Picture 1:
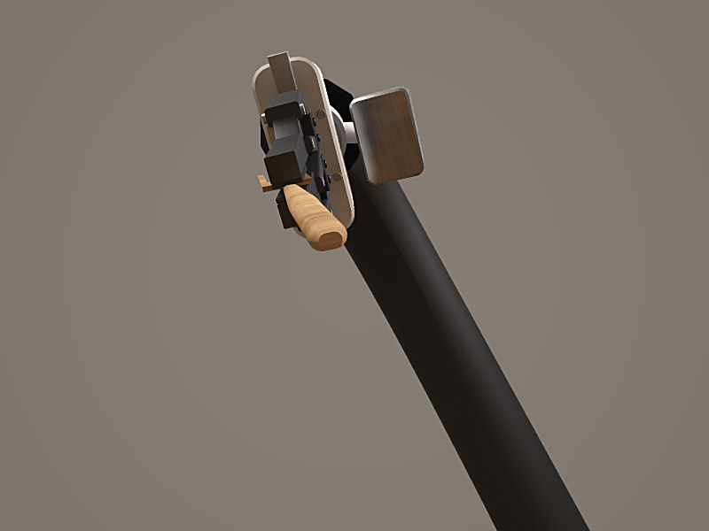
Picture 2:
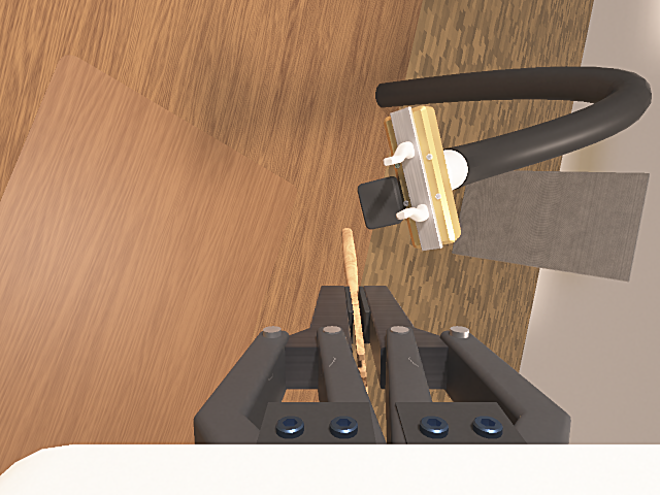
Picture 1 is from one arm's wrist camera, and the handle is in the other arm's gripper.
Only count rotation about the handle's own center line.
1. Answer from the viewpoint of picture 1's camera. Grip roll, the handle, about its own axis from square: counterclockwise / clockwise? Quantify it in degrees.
Clockwise, 5°
